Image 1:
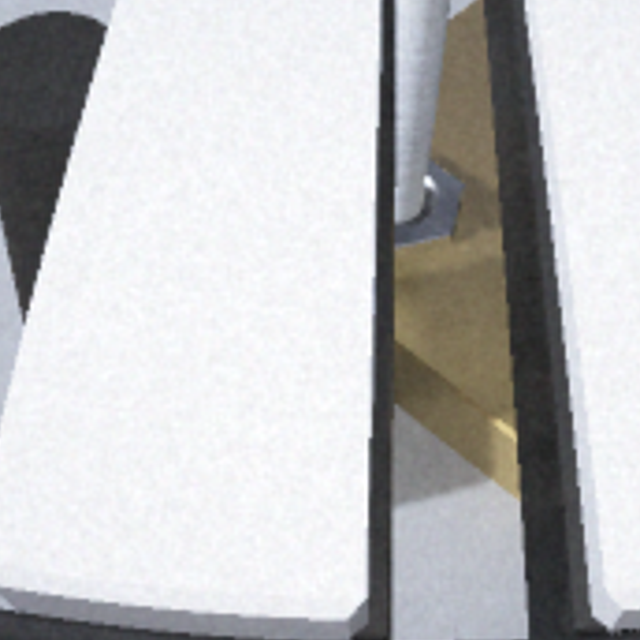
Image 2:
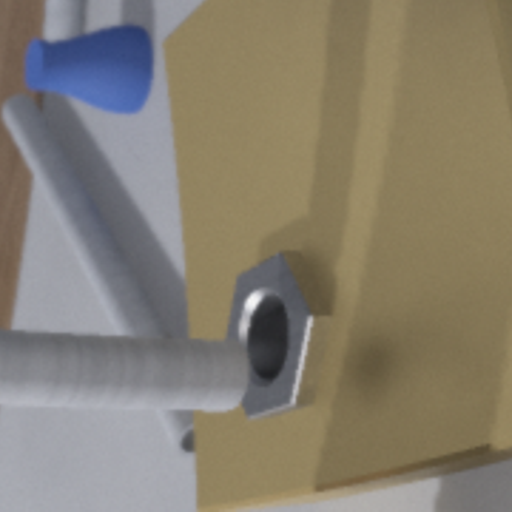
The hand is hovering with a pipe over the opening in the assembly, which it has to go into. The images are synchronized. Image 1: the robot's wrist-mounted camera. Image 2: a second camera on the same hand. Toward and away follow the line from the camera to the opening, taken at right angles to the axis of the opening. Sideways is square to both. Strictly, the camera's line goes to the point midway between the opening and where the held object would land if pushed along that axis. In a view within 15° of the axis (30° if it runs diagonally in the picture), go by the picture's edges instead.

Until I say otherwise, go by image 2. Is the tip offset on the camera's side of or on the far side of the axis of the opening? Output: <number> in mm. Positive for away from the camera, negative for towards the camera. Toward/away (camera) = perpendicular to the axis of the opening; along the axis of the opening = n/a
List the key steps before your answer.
Image 2: tip at (230, 375), opening at (263, 337)
Image 1: tip at (397, 200), opening at (402, 197)
Let g be the gap along the axis, d the offset away from image 2's camera, and s the offset downward in image 2
s ≈ 5.0 mm
In image 2 it looks 4.4 mm out along the axis: 0.86 g + 0.52 d - 0.01 s = 4.4
In image 1 it looks -1.0 mm across the axis (right is positive): -0.59 d - 0.8 s = -1.0
Solving: g = 8.2 mm, d = -5.1 mm
Final answer: -5.1
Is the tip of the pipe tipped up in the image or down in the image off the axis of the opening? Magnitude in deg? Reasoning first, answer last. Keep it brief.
Tip at (230, 375)
30 mm back along its center line: (28, 368)
If it were straight, that would be at (23, 381)
The difference has a component of 12.9 px up in the image
At about 7.83 px/mm, that's 12.9 / 7.83 = 1.6 mm
Its back end leans asin(1.6 / 30) = 3° that way, so its tip points down in the image
Final answer: 3° down
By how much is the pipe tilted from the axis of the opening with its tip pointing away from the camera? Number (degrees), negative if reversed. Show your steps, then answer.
Tip at (230, 375)
30 mm back along its center line: (28, 368)
If it were straight, that would be at (23, 381)
The difference has a component of 3.8 px towards the camera
At about 2.79 px/mm, that's 3.8 / 2.79 = 1.4 mm
Its back end leans asin(1.4 / 30) = 3° that way, so its tip points away from the camera
Final answer: 3
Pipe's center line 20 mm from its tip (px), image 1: (404, 128)
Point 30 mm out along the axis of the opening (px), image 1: (402, 89)
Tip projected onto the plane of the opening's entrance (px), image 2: (281, 372)
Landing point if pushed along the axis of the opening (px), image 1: (397, 227)
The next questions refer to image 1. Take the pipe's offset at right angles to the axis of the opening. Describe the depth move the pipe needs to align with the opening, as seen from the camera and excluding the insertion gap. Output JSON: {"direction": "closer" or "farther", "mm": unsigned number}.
{"direction": "farther", "mm": 7.1}
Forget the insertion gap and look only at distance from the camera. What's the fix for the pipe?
Move it away from the camera.
